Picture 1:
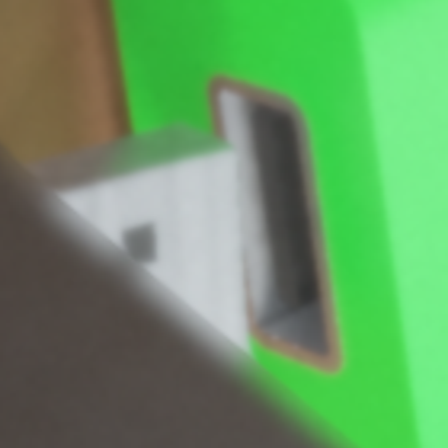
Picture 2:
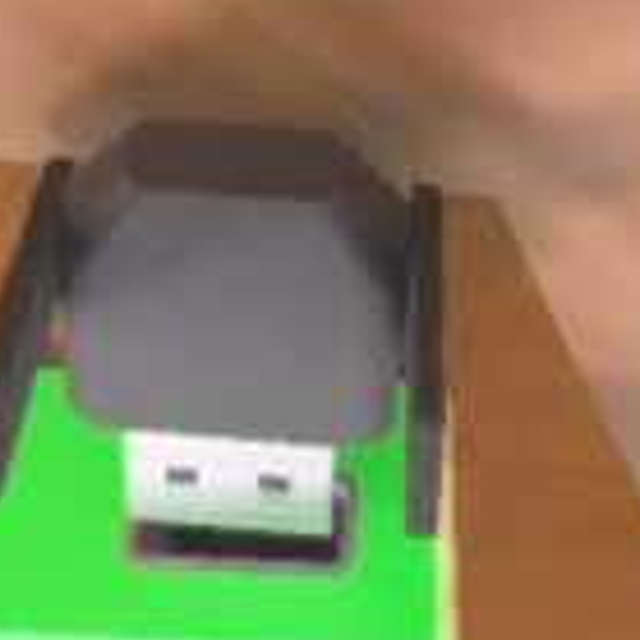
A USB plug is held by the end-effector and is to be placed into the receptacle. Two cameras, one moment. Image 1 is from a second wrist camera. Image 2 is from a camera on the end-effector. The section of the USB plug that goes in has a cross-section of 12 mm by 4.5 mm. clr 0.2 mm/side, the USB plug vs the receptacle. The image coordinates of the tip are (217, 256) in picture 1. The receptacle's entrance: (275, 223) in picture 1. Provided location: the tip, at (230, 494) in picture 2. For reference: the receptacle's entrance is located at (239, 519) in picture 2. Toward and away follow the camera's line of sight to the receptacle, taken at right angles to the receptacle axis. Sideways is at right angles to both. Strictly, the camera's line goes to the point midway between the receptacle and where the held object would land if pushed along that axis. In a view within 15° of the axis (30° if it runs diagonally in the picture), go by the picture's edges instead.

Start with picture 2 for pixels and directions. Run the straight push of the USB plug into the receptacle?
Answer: Not yet. Swing the USB plug's tail end 9° left and 4° to the near side, pivoting on its tip. Then slide it straight in.
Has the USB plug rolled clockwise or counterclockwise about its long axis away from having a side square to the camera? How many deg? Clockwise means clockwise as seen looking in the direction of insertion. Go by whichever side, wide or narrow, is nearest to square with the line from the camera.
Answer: 4° clockwise
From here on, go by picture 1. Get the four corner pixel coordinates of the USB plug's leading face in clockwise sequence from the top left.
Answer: (180, 118), (239, 144), (254, 394), (196, 363)
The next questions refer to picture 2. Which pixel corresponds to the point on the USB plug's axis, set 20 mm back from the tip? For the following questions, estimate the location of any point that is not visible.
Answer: (233, 306)
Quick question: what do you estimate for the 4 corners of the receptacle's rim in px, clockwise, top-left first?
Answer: (141, 476), (345, 484), (340, 564), (132, 555)
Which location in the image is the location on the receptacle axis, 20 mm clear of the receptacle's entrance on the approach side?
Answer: (195, 372)
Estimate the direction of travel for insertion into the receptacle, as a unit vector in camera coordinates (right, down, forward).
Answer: [0.14, 0.63, 0.76]
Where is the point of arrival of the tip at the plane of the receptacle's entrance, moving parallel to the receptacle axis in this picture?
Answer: (237, 519)
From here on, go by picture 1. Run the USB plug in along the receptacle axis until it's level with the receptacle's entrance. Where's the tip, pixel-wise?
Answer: (275, 225)
